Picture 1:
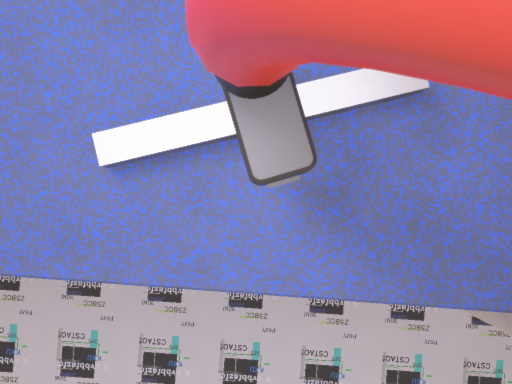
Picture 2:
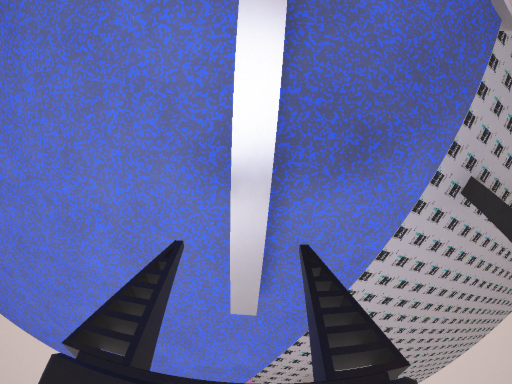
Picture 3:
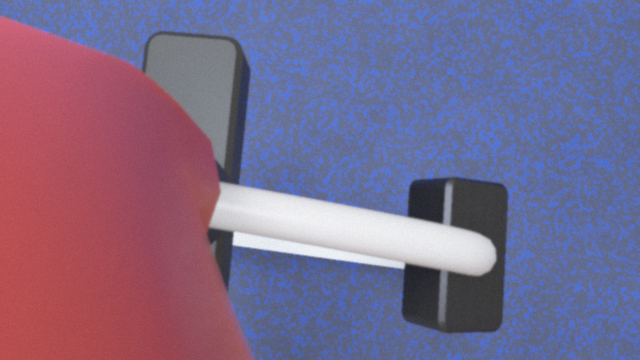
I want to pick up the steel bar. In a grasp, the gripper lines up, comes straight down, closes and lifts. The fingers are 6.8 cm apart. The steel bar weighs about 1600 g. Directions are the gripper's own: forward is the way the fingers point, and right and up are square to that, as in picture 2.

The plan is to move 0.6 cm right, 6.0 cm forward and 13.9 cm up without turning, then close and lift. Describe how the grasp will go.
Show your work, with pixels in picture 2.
Open fingertips: [203, 5] and [309, 6]
Their height above the table: 0.7 cm
Way in: clear.
The fingers overlap it by 2.1 cm from their tips.
Width at the pads: 2.6 cm
Once gripped, the pads press on it head-on.
Weight: about 1600 g
Center of mass: [250, 193], 13.5 cm horizontally from the middle of where it's gripped
That's more twist than the pads can resist.
Answer: It swings in the fingers, since they grip too far from its center of mass.

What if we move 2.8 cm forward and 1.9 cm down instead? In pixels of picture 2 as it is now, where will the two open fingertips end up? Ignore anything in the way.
[196, 238] and [291, 241]

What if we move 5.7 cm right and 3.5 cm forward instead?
[277, 213] and [368, 214]

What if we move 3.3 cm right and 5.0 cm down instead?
[240, 299] and [334, 298]

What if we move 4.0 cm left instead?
[126, 238] and [231, 246]
